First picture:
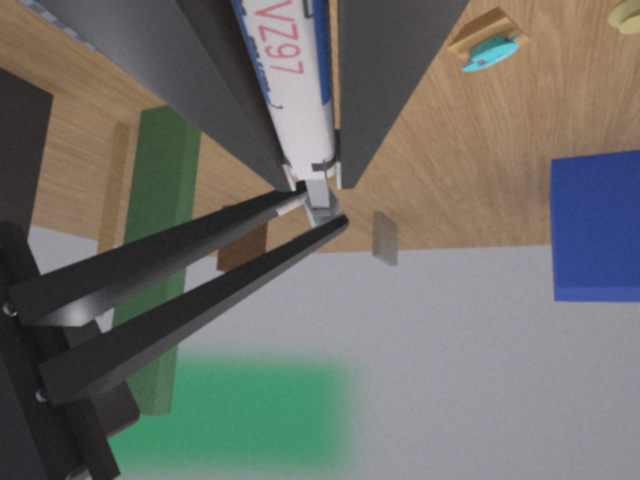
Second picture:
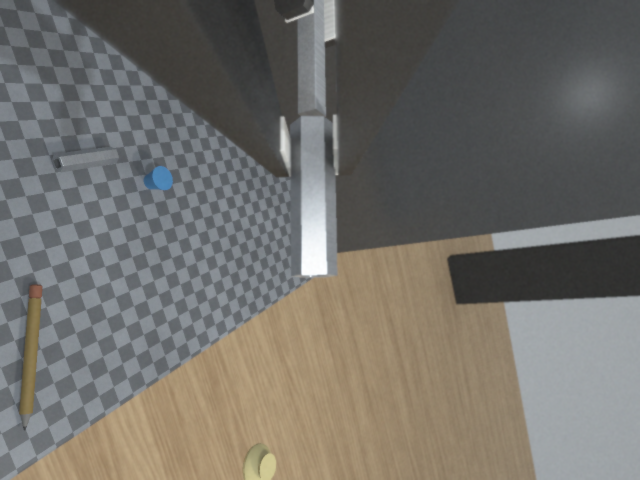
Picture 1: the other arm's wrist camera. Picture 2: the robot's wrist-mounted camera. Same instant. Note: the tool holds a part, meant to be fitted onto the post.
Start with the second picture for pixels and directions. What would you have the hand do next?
It's lined up and straight, so push it straight on.
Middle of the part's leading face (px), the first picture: (321,201)
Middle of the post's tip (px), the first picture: (320,199)
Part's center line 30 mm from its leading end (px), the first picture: (324,219)
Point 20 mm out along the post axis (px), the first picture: (323,212)
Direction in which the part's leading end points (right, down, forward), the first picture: [-0.05, -0.17, -0.98]
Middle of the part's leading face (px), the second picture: (312,123)
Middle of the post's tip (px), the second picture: (312,115)
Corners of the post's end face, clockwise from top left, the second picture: (297,113), (316,108), (326,116), (308,121)
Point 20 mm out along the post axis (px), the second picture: (312,179)
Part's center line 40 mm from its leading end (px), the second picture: (313,256)
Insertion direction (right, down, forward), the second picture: [-0.01, -0.99, 0.14]
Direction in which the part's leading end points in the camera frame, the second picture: [-0.01, -0.99, 0.14]
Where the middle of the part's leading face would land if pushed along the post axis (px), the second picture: (312,115)
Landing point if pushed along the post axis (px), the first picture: (320,199)
